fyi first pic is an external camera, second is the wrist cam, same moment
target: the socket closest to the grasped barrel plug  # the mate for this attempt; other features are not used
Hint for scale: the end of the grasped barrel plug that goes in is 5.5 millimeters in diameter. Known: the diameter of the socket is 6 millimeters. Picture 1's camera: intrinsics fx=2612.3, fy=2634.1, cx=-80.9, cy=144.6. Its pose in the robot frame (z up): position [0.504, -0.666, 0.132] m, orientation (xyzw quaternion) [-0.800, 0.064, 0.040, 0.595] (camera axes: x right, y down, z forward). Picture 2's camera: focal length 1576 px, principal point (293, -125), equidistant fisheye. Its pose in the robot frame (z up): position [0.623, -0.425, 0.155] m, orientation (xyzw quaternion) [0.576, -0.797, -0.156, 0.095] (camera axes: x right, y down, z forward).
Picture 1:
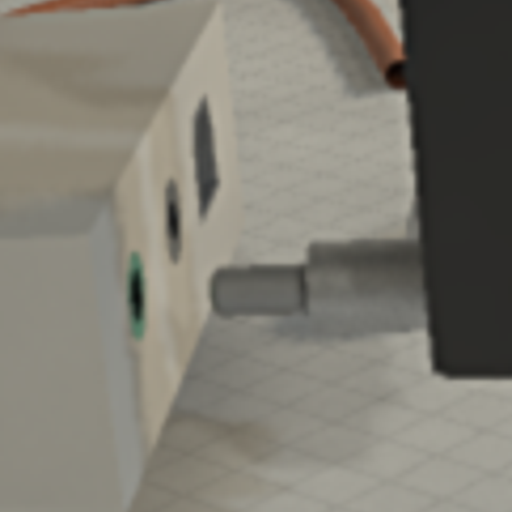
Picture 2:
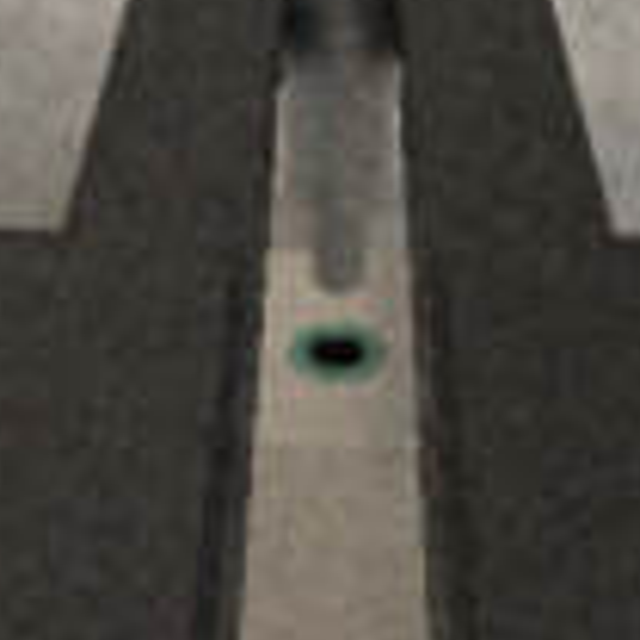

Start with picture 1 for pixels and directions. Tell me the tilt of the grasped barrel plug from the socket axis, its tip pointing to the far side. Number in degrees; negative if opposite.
0
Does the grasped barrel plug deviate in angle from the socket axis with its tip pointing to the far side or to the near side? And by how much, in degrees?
0 degrees
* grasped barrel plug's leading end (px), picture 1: (212, 292)
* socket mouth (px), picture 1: (136, 295)
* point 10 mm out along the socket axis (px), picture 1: (226, 292)
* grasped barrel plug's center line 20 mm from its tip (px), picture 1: (396, 285)
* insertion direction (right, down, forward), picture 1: [-0.96, 0.05, 0.29]
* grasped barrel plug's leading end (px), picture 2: (337, 283)
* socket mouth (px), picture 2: (337, 352)
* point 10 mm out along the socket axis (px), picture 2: (337, 271)
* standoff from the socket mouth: 8.5 mm
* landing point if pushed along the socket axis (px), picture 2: (337, 352)
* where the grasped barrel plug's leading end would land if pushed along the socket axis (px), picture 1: (136, 295)
